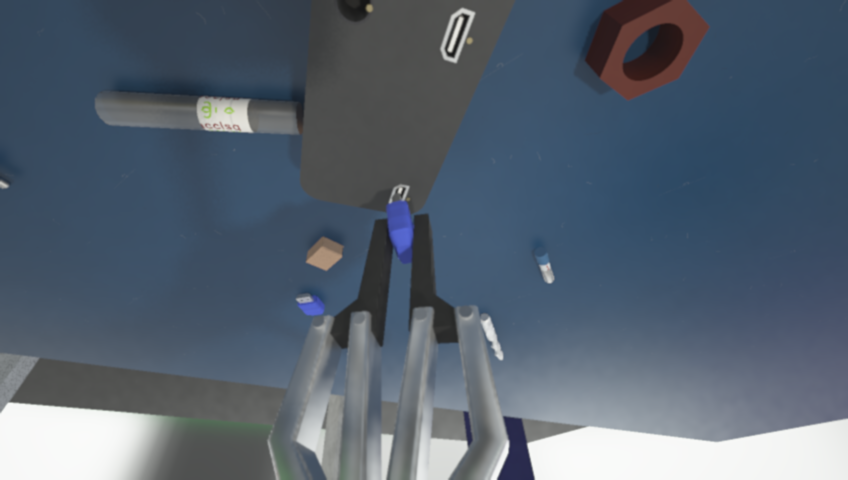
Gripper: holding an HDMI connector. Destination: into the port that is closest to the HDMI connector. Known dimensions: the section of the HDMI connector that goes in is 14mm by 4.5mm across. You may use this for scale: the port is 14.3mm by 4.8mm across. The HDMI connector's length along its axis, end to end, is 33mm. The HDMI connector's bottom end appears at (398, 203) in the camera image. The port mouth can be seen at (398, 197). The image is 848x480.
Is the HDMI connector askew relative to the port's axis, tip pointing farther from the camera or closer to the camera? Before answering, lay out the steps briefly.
If it were straight, the HDMI connector would be seen about 43° from end-on
It's seen about 42° from end-on
Its rear end leans 43 - 42 = 1° closer to the camera, so its tip points farther from the camera
Answer: farther
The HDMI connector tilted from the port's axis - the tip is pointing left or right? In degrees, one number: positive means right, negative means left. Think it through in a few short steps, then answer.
Tip at (398, 203)
30 mm back along its center line: (405, 249)
If it were straight, that would be at (398, 251)
The difference has a component of 6.6 px right
At about 2.29 px/mm, that's 6.6 / 2.29 = 2.9 mm
Its rear end leans asin(2.9 / 30) = 6° that way, so its tip points left
Answer: -6
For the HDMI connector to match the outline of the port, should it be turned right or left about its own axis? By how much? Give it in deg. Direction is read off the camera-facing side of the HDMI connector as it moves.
28 degrees right
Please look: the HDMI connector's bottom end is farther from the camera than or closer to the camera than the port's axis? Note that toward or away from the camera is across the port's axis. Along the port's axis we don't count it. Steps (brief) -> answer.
Tip at (398, 203), port at (398, 197)
Gap along the axis ≈ 6.7 mm
Pushed straight in, it lands at (398, 194)
Its miss has a component of 2.4 px closer to the camera
Scale that way ≈ 1.46 px/mm
Offset = 2.4 / 1.46 = 1.6 mm
Answer: closer
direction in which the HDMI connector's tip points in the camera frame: [-0.13, -0.72, 0.68]
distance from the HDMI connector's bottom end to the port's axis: 1.7 mm
